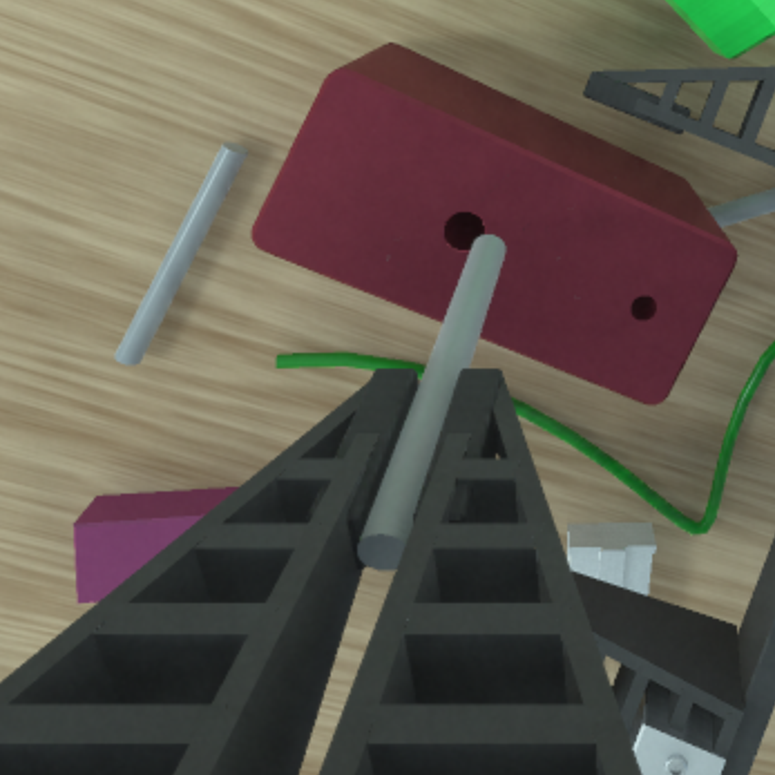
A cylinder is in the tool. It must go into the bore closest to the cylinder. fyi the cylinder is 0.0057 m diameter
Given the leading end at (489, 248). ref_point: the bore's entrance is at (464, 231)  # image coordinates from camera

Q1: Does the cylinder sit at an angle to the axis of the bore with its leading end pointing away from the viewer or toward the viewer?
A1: toward

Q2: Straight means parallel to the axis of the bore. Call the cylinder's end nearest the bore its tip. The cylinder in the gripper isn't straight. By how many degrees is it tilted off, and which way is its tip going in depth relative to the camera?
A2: 17.1°, tip toward the camera

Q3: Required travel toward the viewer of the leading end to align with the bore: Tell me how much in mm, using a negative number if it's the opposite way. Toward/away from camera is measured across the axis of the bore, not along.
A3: -2

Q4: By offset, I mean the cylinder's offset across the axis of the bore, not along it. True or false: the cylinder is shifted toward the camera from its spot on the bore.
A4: True

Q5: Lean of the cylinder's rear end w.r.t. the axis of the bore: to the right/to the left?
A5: left
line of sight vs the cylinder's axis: 36.9 degrees
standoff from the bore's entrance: 12 mm
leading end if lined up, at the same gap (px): (458, 254)
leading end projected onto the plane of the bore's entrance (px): (493, 226)
